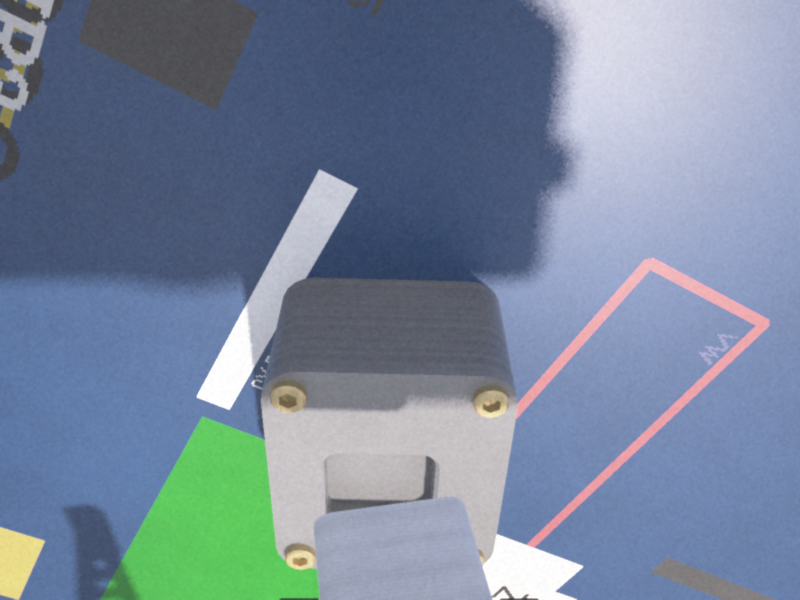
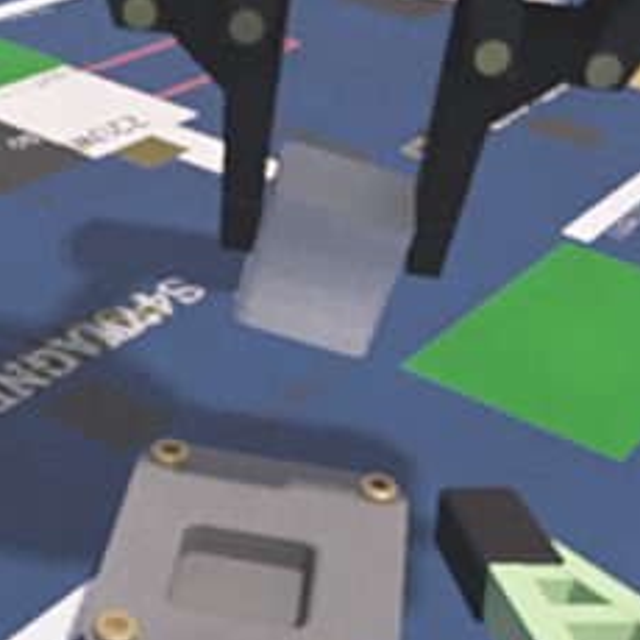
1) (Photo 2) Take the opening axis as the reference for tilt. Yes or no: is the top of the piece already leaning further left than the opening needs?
no

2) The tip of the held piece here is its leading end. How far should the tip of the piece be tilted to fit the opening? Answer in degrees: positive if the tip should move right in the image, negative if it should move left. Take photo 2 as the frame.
+10°

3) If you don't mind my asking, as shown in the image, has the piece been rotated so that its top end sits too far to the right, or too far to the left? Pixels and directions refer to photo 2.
Its top end sits 10° too far to the right.

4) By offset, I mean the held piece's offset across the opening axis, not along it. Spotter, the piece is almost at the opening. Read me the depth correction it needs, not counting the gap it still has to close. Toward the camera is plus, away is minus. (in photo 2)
+28 mm

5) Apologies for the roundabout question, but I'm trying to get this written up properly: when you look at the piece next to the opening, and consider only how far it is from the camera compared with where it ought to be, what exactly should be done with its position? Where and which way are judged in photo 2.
Move it closer to the camera

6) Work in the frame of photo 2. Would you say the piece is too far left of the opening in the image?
No

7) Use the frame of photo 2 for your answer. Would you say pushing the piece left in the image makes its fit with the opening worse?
No

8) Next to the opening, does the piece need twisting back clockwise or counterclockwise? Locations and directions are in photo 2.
clockwise
